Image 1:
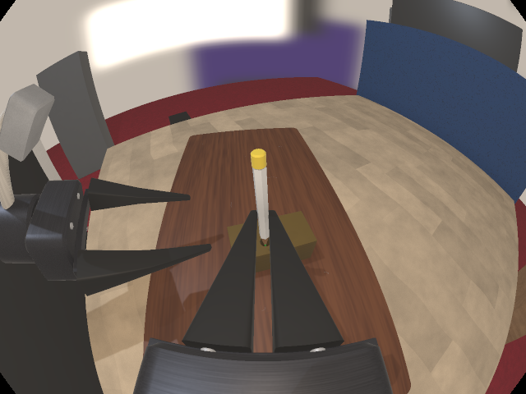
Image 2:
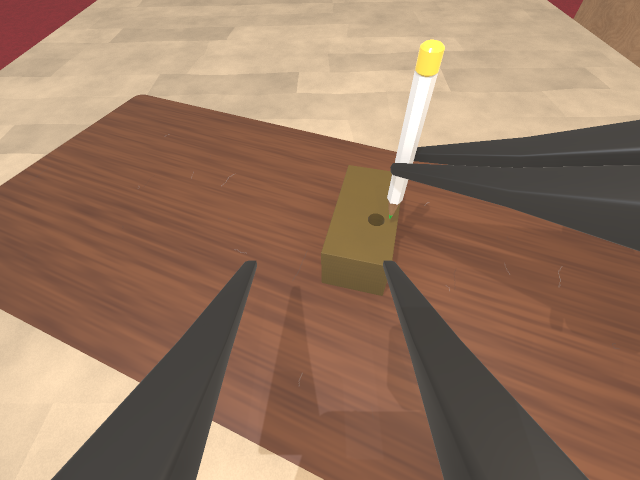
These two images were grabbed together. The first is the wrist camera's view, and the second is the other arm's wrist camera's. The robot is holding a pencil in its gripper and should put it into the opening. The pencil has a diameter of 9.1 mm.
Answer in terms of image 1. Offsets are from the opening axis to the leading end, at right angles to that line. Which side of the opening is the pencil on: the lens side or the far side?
the lens side
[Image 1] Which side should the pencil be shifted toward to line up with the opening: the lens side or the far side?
the far side
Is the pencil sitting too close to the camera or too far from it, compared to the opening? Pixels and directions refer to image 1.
Too close
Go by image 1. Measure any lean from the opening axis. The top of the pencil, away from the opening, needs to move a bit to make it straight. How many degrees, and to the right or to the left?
2.8° to the right
